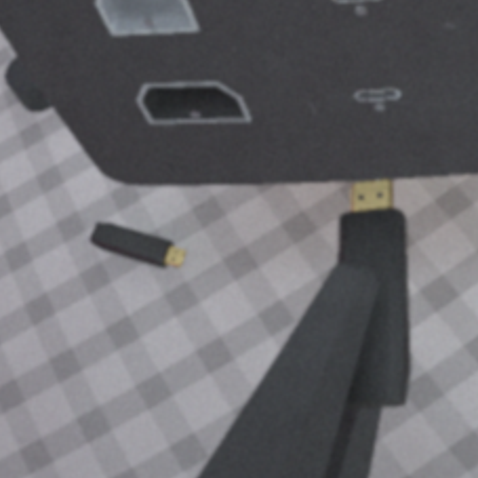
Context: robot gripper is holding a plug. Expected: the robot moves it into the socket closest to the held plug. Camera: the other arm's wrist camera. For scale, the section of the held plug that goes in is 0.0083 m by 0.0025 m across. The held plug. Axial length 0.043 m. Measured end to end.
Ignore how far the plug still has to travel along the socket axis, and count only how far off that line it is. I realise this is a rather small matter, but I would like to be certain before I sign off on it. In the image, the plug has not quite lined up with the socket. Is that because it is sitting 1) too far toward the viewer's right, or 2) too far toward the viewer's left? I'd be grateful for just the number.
2

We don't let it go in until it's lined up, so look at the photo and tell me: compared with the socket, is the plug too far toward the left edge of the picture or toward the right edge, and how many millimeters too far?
Toward the left edge, 1.1 mm

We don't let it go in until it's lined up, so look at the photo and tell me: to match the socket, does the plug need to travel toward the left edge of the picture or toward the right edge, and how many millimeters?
Toward the right edge, 1.1 mm

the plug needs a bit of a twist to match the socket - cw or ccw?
cw

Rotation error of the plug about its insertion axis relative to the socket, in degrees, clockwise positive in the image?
-9
